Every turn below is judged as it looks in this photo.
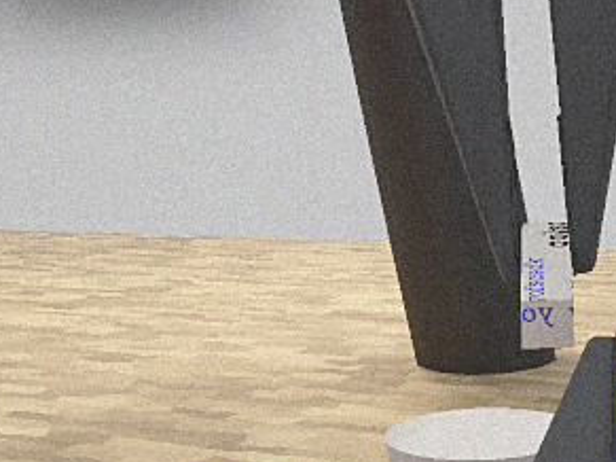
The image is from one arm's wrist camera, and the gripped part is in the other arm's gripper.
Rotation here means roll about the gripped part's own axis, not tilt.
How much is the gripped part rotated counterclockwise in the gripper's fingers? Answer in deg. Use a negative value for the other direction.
-5
